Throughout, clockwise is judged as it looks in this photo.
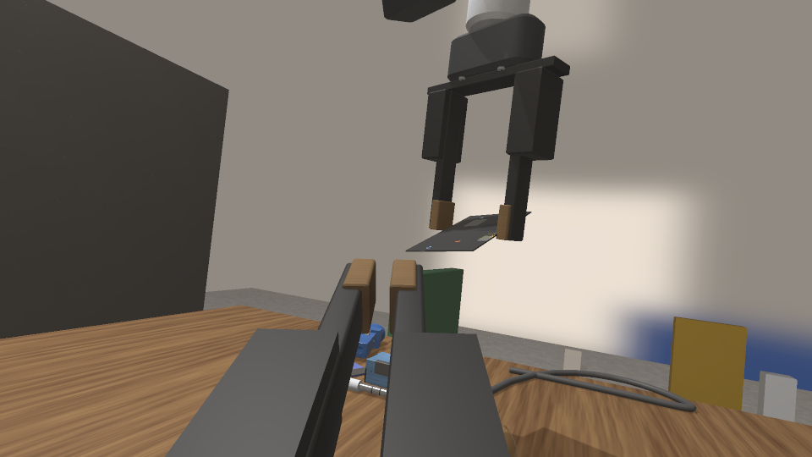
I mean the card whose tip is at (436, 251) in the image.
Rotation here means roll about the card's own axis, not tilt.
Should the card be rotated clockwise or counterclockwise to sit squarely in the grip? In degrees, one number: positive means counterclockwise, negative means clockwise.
-6

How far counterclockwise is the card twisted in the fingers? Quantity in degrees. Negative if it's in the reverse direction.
6
